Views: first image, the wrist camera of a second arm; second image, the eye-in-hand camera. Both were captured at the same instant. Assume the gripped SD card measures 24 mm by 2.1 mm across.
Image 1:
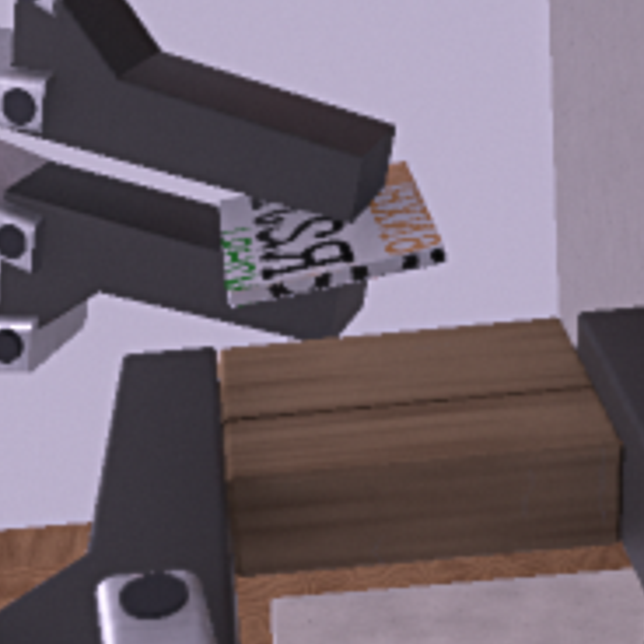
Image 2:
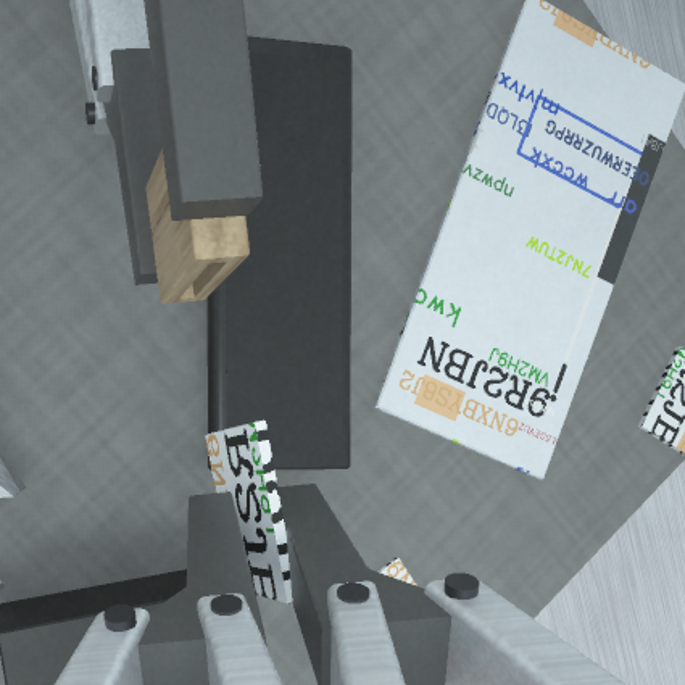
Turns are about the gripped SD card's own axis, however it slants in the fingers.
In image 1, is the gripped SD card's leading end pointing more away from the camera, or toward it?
Toward
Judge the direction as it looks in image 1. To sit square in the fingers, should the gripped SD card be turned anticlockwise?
No
